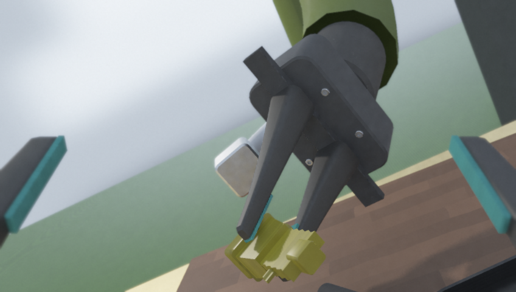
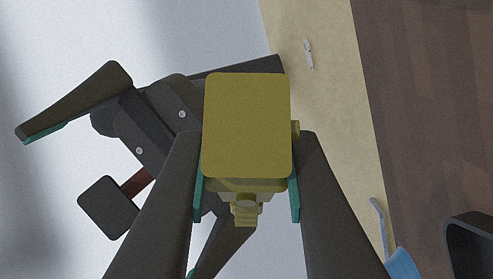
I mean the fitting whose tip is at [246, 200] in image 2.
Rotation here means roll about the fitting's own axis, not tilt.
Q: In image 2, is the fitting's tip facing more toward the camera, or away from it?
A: Away
